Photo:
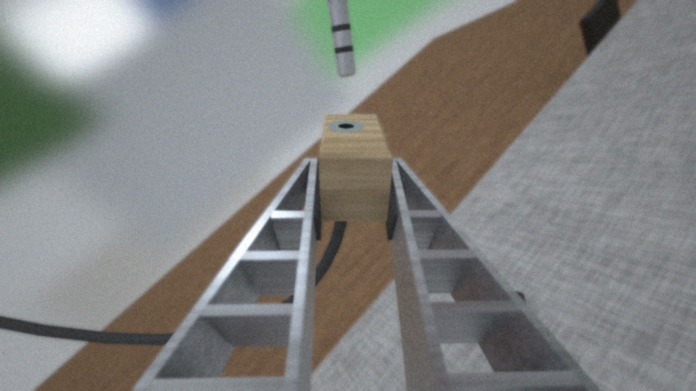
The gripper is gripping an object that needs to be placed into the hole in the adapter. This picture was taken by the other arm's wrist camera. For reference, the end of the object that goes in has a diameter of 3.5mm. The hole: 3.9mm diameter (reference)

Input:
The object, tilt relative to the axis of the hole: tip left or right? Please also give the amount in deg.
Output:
Right, 8.8°
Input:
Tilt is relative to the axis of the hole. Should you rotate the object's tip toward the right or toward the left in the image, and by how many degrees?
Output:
Toward the left, 8.8°
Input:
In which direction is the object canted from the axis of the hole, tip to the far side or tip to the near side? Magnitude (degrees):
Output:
Near side, 6.2°
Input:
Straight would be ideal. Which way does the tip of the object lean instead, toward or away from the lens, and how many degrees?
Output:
Toward the lens, 6.2°
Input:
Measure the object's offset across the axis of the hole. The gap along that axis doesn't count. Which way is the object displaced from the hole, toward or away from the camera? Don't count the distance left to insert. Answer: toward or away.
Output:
toward
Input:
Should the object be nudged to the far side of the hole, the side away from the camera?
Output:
Yes
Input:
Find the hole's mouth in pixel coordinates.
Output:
(346, 126)
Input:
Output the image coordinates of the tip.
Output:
(347, 76)
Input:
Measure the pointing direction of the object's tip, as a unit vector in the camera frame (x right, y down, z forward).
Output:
[0.14, 0.89, 0.43]
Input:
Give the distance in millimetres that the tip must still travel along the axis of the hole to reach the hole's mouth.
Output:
12.5 mm
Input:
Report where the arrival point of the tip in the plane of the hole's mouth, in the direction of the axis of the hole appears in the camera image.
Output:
(346, 137)
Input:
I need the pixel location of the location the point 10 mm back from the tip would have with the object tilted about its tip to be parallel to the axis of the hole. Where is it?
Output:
(348, 16)
